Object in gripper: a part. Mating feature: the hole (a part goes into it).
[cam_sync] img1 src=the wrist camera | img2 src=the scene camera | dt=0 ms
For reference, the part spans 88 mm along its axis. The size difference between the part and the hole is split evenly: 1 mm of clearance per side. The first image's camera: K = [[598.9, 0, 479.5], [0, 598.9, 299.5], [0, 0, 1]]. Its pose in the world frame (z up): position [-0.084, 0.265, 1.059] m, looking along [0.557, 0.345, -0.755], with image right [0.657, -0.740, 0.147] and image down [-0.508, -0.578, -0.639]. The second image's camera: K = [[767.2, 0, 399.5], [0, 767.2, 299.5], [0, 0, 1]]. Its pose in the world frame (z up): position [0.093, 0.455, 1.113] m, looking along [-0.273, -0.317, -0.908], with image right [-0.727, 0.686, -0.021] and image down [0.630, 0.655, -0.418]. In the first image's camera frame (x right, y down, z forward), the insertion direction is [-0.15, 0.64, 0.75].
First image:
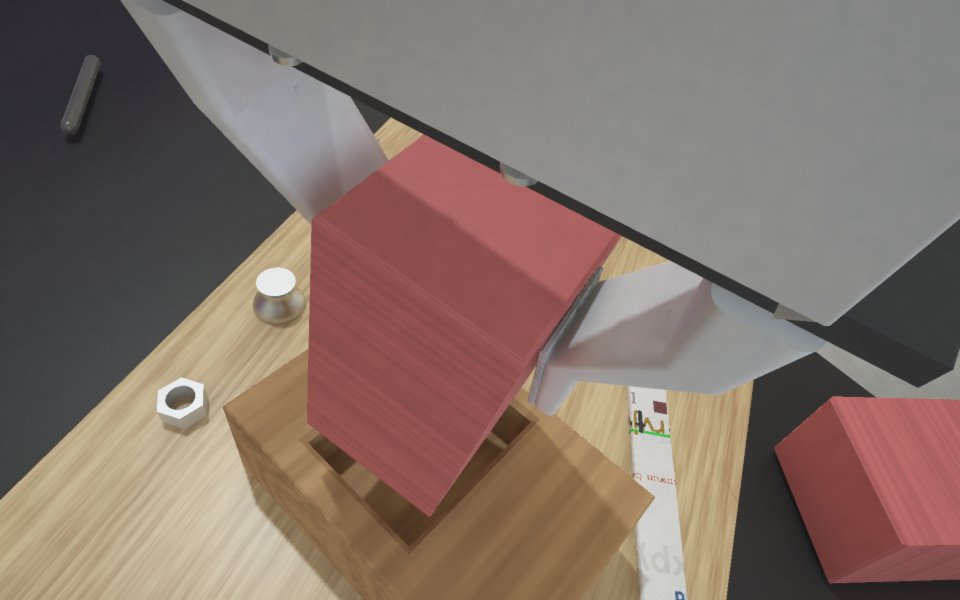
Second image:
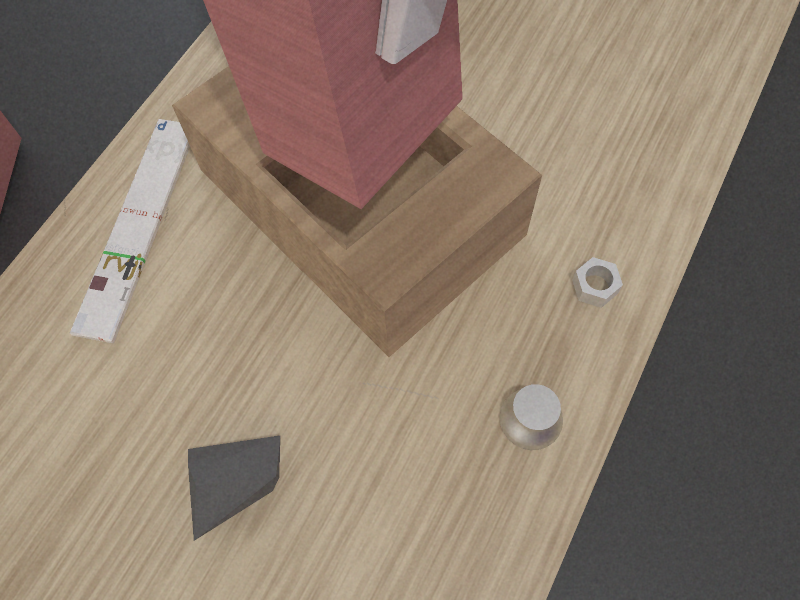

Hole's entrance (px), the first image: (424, 429)
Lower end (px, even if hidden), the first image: (425, 399)
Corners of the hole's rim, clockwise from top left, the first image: (307, 440), (436, 339), (532, 419), (409, 544)
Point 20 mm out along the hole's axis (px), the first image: (429, 397)
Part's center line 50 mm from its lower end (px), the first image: (459, 310)
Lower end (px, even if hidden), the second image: (363, 128)
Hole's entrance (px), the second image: (364, 155)
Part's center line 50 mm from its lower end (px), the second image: (338, 8)
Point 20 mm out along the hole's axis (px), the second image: (360, 120)
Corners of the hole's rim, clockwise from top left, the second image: (263, 164), (380, 76), (464, 146), (346, 243)
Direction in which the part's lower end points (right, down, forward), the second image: [0.11, 0.50, 0.86]
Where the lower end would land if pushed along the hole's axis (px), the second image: (366, 157)
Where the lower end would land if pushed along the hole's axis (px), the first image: (421, 426)
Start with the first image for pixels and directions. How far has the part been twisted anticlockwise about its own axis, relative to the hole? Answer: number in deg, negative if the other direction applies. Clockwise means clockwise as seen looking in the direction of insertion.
+9
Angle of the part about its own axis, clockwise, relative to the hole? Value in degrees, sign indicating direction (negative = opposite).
-9
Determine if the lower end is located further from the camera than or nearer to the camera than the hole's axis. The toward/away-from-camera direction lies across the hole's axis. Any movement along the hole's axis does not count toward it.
Further
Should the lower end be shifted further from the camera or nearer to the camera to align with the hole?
Nearer
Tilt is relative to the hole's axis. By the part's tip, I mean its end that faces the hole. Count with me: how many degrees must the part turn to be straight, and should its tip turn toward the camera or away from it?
5 degrees, toward the camera.
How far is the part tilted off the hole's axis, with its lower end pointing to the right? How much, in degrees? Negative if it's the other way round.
-6
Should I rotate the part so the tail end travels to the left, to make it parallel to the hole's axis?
Yes
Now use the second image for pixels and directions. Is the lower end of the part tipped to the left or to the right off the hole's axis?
Right
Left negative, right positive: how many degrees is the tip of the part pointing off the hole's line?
4°
